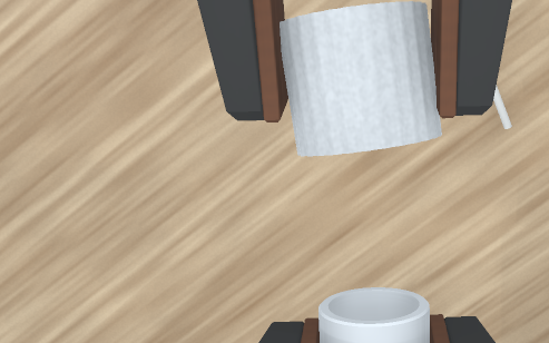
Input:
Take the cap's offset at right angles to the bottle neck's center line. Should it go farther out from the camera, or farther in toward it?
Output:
Farther in toward the camera, 4 mm.
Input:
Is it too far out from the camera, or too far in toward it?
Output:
Too far out from the camera, 4 mm.
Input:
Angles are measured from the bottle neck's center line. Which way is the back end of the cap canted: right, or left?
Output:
It's canted left.
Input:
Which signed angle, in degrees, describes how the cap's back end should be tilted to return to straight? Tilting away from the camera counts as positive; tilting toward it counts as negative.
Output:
-2°
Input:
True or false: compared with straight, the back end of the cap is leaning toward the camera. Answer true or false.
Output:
false
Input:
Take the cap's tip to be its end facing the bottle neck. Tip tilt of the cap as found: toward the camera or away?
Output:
As found, the tip is tilted 2° toward the camera.
